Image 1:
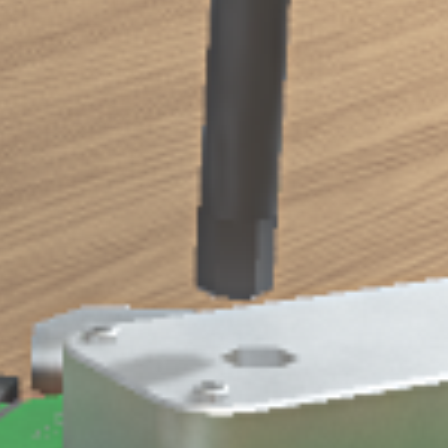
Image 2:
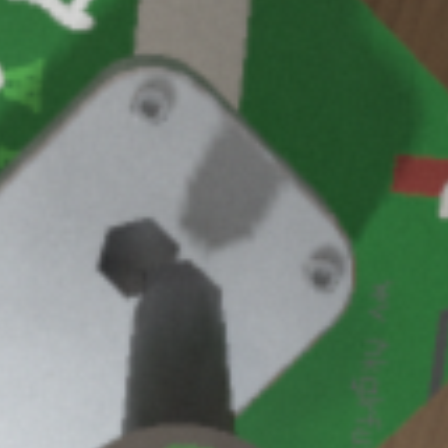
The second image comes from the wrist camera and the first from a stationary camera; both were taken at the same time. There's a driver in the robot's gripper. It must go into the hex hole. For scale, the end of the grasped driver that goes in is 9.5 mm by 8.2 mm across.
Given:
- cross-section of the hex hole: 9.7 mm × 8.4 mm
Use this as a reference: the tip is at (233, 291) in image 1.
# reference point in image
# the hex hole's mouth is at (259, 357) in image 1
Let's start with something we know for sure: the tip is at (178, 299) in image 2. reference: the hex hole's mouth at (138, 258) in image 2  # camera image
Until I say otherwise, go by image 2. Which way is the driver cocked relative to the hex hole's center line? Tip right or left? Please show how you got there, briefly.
Tip at (178, 299)
30 mm back along its center line: (178, 383)
If it were straight, that would be at (188, 380)
The difference has a component of 10.5 px left
At about 11.01 px/mm, that's 10.5 / 11.01 = 1.0 mm
Its back end leans asin(1.0 / 30) = 2° that way, so its tip points right
Final answer: right
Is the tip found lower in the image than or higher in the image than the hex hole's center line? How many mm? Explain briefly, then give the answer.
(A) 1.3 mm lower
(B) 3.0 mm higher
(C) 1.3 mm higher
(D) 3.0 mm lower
Tip at (178, 299), hex hole at (138, 258)
Gap along the axis ≈ 7.1 mm
Pushed straight in, it lands at (176, 283)
Its miss has a component of 25.8 px down in the image
Scale that way ≈ 8.71 px/mm
Offset = 25.8 / 8.71 = 3.0 mm
Final answer: D
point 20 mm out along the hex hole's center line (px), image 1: (263, 196)
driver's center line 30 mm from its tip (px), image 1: (247, 48)
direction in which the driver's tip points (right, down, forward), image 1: [-0.09, 0.98, 0.19]
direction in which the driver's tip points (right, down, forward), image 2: [-0.03, -0.32, 0.95]
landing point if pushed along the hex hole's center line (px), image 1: (231, 348)
